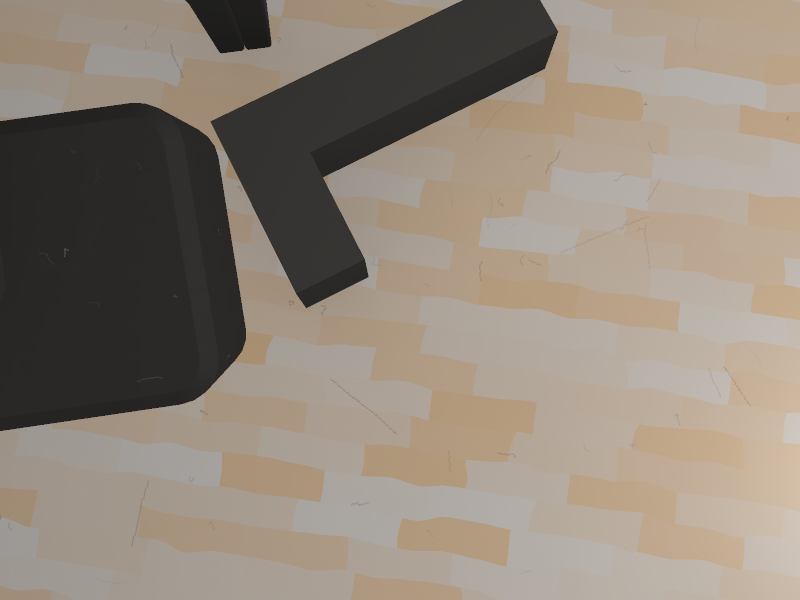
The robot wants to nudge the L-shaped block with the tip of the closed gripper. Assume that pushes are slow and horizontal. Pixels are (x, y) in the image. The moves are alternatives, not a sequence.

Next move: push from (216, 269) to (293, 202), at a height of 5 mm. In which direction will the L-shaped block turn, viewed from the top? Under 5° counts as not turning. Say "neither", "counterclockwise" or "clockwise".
neither

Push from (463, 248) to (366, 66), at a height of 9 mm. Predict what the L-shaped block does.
It slides, and turns counterclockwise by about 25° (seen from above).

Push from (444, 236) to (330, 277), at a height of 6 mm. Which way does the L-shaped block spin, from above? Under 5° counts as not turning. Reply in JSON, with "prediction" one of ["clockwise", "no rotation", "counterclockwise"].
{"prediction": "clockwise"}
